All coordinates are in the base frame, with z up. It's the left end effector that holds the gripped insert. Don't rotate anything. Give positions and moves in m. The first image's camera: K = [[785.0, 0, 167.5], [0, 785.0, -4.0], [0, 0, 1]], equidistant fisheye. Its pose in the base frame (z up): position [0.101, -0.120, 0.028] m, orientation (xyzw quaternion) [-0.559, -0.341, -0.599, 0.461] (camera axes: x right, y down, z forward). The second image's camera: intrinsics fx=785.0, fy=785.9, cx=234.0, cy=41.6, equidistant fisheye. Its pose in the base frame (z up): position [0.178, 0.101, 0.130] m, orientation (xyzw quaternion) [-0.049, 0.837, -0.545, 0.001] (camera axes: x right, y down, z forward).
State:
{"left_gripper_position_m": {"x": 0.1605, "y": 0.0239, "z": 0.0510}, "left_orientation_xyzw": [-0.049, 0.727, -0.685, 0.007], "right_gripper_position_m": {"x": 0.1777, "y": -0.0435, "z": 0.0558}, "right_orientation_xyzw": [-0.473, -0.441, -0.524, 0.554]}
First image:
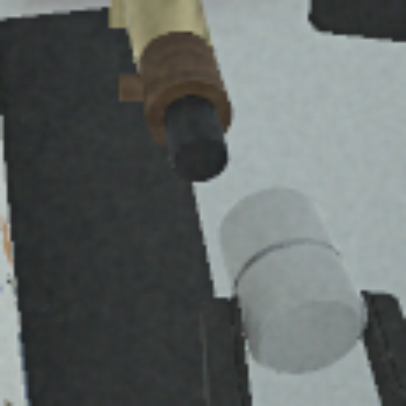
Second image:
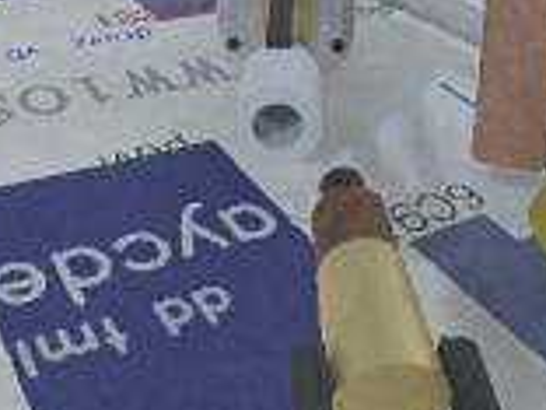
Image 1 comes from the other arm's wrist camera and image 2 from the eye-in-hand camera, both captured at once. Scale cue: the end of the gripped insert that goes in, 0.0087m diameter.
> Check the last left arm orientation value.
[-0.049, 0.727, -0.685, 0.007]
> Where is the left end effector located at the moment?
{"x": 0.1605, "y": 0.0239, "z": 0.0510}
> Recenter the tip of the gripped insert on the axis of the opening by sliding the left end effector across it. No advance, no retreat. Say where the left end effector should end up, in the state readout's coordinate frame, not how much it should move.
{"x": 0.1736, "y": 0.0233, "z": 0.0612}
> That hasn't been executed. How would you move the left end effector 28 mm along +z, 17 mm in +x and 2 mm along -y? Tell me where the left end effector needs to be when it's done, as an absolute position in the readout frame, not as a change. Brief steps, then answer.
Now at {"x": 0.1605, "y": 0.0239, "z": 0.0510}
Move by {"x": 0.0170, "y": -0.0020, "z": 0.0280}
x: 0.1605 + 0.0170 = 0.1775
y: 0.0239 - 0.0020 = 0.0219
z: 0.0510 + 0.0280 = 0.0790
Final answer: {"x": 0.1775, "y": 0.0219, "z": 0.0790}
